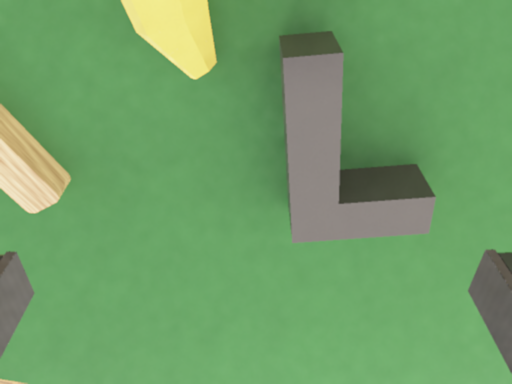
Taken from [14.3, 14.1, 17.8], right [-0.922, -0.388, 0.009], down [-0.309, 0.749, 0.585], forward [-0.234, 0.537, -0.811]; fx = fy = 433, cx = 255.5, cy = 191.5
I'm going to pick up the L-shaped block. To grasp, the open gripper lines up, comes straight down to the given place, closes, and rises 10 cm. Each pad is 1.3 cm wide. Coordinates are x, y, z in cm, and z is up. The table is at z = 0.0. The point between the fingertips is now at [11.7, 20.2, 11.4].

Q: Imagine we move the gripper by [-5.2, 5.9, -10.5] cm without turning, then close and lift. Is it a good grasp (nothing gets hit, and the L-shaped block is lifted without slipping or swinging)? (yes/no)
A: no

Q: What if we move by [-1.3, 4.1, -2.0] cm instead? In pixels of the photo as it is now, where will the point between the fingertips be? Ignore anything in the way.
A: [240, 322]

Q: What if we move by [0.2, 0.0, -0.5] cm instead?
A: [242, 251]
